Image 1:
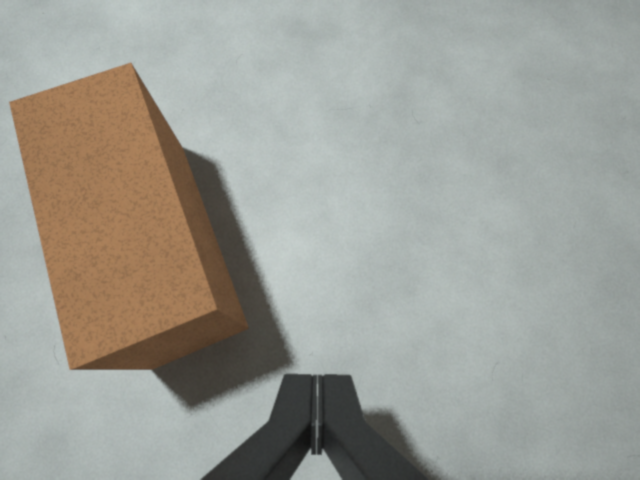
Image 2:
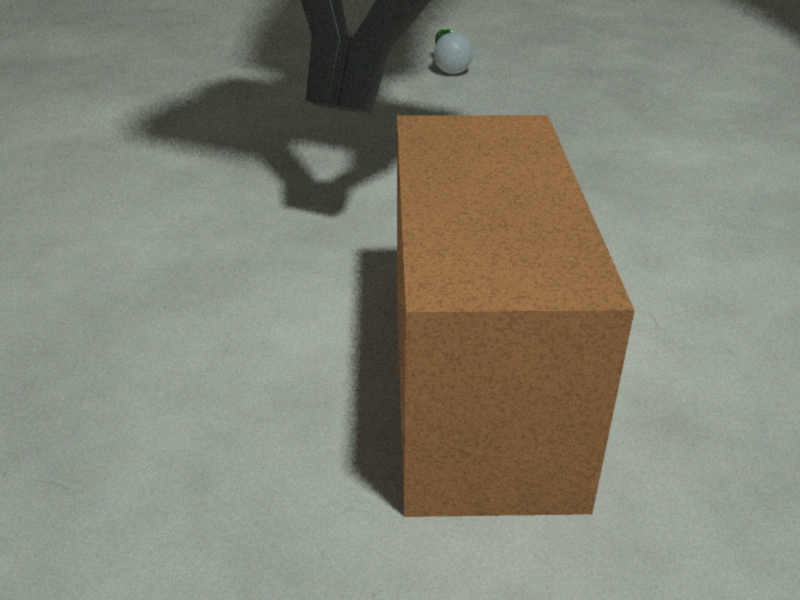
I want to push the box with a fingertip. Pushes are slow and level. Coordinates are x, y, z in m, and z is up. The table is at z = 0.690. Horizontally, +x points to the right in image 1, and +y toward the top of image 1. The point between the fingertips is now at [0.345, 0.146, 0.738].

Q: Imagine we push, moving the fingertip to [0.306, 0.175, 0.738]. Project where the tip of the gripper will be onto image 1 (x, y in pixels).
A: [196, 293]

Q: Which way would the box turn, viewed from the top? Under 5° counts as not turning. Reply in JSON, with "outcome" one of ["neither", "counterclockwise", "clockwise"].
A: {"outcome": "neither"}

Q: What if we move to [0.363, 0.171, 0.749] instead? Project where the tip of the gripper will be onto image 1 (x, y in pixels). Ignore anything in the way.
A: [377, 299]

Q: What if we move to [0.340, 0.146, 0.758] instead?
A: [297, 390]

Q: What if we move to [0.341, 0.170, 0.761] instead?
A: [302, 296]
